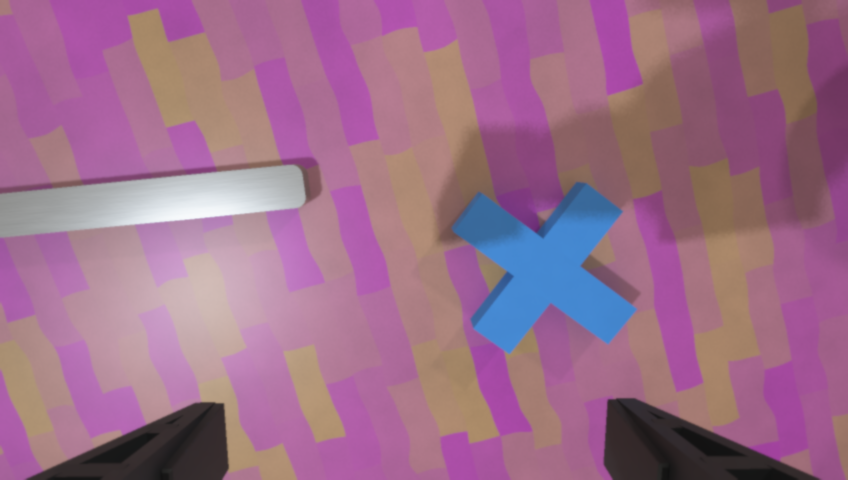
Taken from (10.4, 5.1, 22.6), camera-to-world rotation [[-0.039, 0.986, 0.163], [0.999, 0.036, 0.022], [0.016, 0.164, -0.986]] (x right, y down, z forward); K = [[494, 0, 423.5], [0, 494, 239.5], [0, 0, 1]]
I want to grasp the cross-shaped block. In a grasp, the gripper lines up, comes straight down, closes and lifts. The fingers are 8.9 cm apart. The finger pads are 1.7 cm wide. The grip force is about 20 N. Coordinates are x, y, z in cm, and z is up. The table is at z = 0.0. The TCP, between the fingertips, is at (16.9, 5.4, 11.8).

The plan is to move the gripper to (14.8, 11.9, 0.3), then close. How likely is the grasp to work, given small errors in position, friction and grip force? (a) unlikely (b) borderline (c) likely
c

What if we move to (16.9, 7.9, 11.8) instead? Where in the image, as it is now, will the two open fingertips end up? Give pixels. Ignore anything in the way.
(333, 438) and (707, 434)

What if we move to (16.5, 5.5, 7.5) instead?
(279, 350) and (557, 347)

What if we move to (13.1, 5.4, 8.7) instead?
(265, 253) and (576, 251)

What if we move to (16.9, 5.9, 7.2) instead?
(294, 358) and (566, 356)

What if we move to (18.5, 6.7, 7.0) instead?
(319, 401) and (582, 399)

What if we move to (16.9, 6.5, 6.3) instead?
(320, 348) and (577, 346)
